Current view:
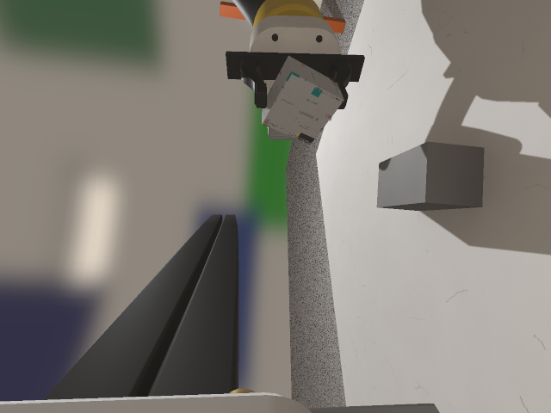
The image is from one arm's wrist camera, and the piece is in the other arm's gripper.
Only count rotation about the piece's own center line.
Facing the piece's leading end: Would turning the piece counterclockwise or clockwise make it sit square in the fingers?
counterclockwise
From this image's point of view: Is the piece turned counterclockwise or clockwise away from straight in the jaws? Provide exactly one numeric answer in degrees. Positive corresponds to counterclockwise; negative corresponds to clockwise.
-26
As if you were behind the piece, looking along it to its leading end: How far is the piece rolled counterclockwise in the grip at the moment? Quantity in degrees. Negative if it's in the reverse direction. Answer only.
26
